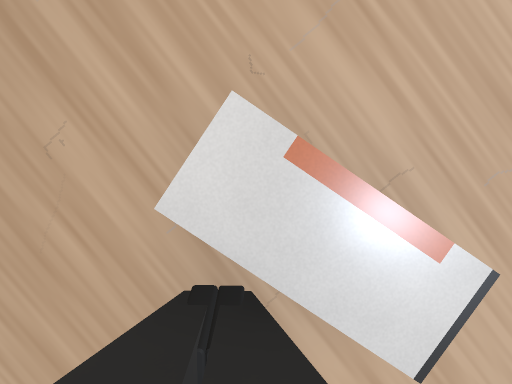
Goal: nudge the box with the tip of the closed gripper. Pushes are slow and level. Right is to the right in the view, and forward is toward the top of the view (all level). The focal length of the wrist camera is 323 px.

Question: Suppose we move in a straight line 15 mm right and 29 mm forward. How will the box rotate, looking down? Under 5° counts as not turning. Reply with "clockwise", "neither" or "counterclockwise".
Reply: clockwise

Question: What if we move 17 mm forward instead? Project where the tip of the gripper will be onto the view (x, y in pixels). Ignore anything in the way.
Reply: [218, 251]
